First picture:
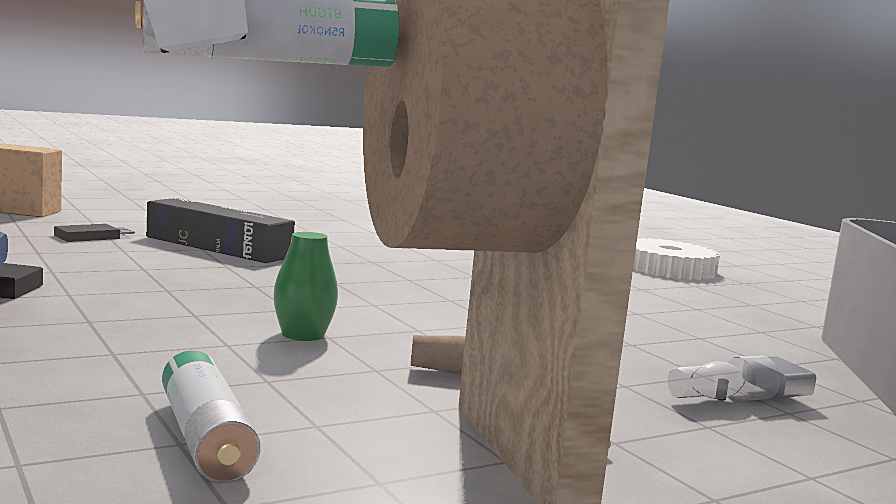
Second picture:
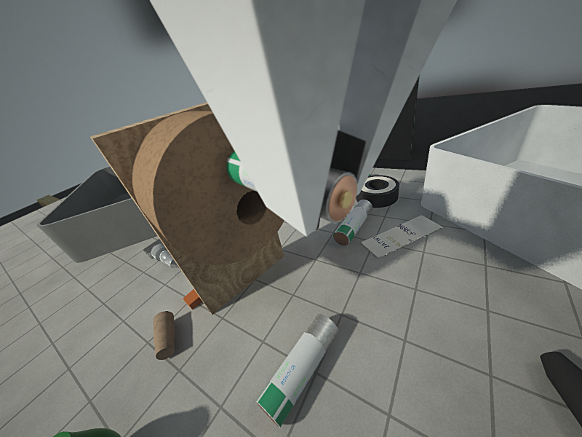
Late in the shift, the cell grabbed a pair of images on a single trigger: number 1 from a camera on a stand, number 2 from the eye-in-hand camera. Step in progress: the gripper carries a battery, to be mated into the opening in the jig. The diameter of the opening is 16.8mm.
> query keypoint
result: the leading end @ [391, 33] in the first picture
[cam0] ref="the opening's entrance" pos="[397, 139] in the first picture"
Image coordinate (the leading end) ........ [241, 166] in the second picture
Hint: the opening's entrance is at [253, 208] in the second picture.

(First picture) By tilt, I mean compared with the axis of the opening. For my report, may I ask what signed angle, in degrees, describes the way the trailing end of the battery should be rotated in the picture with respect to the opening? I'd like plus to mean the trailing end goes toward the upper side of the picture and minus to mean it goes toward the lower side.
+2°
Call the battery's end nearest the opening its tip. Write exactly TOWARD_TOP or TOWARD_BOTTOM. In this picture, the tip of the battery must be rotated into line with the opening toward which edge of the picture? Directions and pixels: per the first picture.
TOWARD_BOTTOM
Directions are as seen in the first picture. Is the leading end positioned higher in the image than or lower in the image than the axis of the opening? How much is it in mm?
22 mm higher
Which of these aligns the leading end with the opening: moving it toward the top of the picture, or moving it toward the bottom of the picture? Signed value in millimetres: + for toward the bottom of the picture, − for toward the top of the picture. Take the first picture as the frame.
22
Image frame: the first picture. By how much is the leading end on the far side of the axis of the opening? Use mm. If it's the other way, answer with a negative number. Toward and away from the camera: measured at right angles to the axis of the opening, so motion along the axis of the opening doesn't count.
0
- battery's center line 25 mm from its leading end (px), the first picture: [272, 24]
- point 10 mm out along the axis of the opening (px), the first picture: [351, 136]
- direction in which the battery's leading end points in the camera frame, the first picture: [0.95, 0.00, 0.31]
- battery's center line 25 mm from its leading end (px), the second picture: [282, 179]
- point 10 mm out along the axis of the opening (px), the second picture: [265, 214]
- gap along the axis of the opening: 3 mm
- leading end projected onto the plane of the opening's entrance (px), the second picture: [237, 164]
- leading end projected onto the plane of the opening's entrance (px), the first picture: [405, 34]
